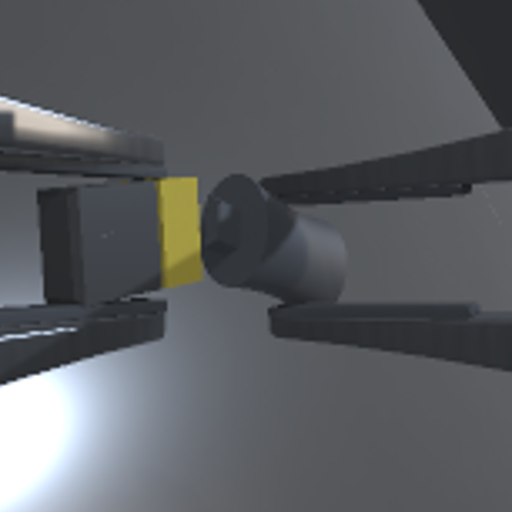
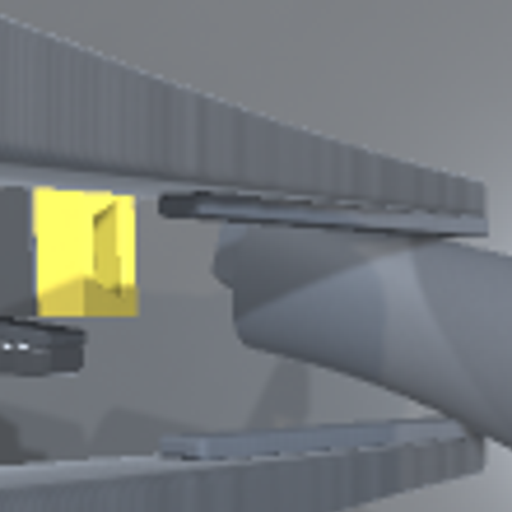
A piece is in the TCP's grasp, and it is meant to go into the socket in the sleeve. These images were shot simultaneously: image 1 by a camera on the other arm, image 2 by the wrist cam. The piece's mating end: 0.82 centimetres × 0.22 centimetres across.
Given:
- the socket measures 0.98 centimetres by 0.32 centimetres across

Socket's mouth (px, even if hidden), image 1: (179, 228)
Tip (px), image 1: (212, 220)
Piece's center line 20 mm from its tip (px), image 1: (269, 246)
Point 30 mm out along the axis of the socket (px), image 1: (296, 210)
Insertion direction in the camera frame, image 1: [-0.59, 0.10, -0.80]
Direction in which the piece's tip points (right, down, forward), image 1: [-0.47, -0.20, -0.86]
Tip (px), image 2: (223, 245)
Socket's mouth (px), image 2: (108, 249)
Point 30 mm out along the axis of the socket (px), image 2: (315, 239)
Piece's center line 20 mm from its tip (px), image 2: (383, 303)
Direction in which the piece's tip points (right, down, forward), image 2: [-0.82, -0.31, 0.48]
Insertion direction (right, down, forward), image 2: [-0.78, -0.02, 0.63]
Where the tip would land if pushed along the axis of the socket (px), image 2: (140, 249)
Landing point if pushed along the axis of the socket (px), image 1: (156, 228)
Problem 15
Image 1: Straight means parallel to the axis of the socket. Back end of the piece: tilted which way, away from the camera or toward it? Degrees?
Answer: Away from the camera, 10°
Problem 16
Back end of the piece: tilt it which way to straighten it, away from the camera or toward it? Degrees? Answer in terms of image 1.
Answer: Toward the camera, 10°
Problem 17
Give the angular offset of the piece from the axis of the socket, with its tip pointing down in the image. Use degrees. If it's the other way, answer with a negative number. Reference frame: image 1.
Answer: -16
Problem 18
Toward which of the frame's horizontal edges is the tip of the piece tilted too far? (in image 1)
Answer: Toward the top edge
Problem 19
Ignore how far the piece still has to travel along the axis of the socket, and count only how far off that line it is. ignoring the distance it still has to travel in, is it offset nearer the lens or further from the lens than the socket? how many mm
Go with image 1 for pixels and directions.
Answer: further from the lens, 4 mm
